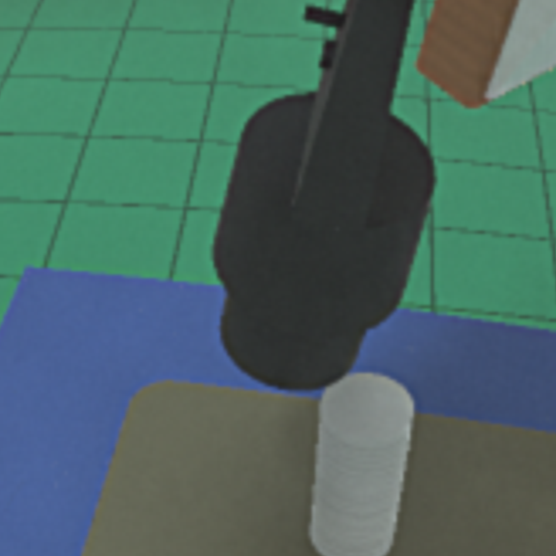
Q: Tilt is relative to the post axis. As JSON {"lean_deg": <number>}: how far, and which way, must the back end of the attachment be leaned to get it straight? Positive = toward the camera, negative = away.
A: {"lean_deg": -7}

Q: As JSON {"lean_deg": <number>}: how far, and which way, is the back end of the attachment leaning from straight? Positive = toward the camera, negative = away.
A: {"lean_deg": 7}

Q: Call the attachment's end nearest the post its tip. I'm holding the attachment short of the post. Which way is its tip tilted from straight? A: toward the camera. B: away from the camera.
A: B

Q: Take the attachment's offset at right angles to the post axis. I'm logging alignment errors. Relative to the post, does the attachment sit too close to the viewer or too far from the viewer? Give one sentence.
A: It sits too far from the viewer.

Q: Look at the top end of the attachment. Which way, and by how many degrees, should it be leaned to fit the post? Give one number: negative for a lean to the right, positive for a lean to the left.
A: +9°

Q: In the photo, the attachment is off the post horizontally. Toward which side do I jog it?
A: The right side
